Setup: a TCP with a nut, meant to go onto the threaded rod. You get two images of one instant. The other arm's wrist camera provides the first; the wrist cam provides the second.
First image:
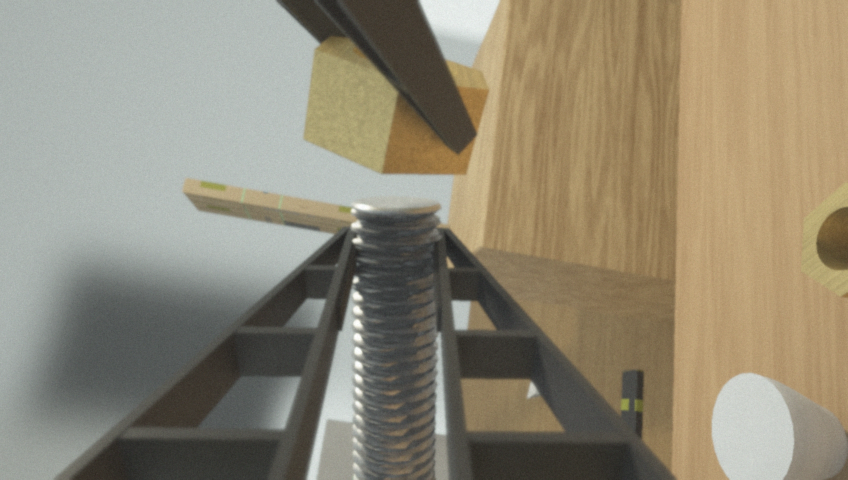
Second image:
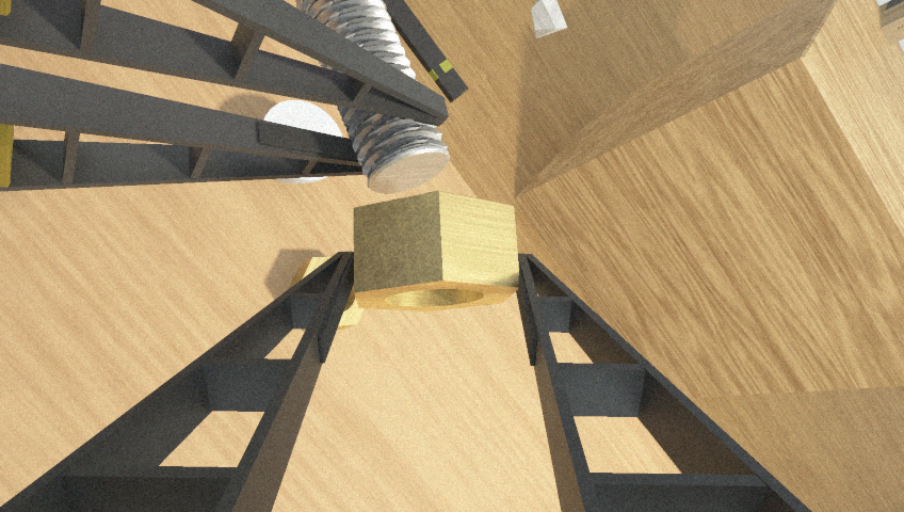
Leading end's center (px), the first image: (388, 143)
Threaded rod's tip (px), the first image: (396, 201)
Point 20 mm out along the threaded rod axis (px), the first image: (397, 122)
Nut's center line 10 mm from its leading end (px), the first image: (396, 104)
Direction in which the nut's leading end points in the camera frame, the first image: [-0.22, 0.87, 0.45]
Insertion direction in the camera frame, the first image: [-0.02, 0.98, 0.21]
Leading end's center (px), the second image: (431, 219)
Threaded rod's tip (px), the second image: (410, 173)
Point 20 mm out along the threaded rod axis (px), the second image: (438, 241)
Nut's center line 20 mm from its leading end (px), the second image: (434, 296)
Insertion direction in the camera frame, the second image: [-0.38, -0.90, 0.22]
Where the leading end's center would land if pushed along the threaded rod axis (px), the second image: (410, 170)
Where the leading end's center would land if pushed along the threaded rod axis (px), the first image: (388, 202)
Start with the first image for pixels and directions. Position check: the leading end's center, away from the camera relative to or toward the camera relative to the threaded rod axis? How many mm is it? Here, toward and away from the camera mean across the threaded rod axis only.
Toward, 1 mm
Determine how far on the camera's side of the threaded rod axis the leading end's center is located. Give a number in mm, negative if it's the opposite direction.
1
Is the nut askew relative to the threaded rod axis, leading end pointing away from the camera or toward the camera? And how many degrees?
Away, 16.0°
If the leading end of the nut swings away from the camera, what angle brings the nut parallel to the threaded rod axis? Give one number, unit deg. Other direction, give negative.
-16.0
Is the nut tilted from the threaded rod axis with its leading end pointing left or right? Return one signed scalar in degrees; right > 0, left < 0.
-10.7
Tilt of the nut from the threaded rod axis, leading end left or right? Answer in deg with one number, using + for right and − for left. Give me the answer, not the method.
-10.7
